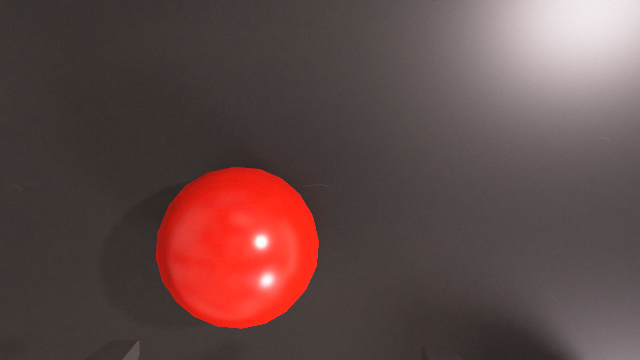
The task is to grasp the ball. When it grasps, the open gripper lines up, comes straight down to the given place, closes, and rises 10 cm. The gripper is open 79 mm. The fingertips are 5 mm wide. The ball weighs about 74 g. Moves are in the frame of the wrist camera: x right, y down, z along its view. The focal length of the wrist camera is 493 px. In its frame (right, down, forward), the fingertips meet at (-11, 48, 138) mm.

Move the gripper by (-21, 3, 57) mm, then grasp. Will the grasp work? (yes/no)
no
